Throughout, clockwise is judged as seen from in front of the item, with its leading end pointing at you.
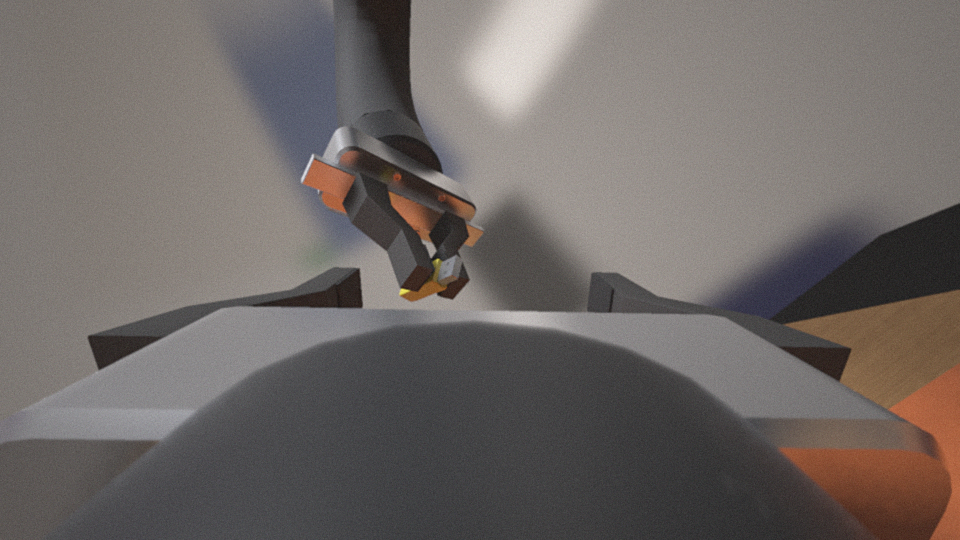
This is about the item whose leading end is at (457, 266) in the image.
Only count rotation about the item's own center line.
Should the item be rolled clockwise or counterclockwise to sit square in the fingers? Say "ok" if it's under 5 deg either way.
Counterclockwise
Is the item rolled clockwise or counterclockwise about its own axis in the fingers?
Clockwise
